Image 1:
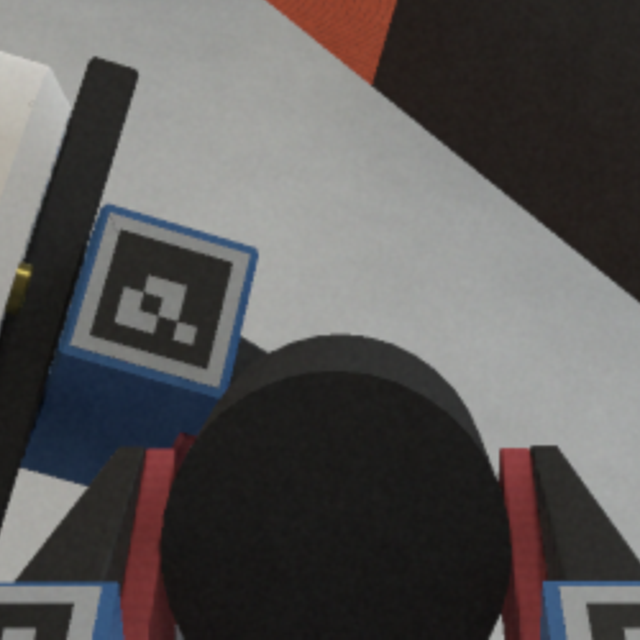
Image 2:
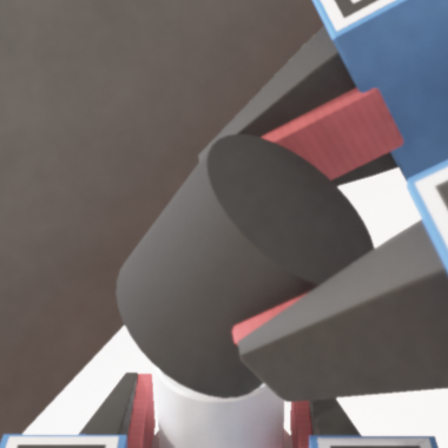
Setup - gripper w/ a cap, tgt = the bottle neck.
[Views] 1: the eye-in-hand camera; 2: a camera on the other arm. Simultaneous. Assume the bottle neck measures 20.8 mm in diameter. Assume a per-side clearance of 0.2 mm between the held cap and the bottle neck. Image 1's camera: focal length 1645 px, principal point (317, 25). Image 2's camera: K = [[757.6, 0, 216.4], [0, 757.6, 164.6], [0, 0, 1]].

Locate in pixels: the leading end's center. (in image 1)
(340, 481)
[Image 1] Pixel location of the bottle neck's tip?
(368, 573)
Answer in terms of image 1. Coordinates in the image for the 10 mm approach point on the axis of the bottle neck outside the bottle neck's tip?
(401, 542)
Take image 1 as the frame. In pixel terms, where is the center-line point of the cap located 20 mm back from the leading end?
(336, 535)
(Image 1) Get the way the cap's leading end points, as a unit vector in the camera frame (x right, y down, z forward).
[0.03, 0.07, 1.00]
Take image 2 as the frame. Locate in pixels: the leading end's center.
(196, 317)
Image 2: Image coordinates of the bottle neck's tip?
(219, 354)
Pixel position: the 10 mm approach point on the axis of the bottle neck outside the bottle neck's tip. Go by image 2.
(218, 301)
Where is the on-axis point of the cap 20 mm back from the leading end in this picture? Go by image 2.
(275, 227)
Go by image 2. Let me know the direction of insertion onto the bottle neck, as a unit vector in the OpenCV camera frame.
[0.02, 0.92, 0.40]
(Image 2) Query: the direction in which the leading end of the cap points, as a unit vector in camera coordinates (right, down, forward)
[-0.53, 0.69, 0.50]
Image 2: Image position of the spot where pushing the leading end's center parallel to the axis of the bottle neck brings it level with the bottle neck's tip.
(198, 383)
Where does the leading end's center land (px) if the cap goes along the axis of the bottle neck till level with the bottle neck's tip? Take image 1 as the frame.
(304, 522)
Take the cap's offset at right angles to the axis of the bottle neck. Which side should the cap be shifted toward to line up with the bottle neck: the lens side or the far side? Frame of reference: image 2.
the far side
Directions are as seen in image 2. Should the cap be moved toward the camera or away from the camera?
away from the camera
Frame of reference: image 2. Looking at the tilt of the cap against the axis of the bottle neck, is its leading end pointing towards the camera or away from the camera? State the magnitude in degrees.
Away, 13°
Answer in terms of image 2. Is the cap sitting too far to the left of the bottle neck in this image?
Yes
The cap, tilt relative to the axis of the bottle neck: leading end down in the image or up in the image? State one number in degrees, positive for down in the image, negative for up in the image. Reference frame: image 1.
-30
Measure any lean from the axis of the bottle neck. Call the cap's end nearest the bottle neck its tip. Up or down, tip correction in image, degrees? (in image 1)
Down 30°
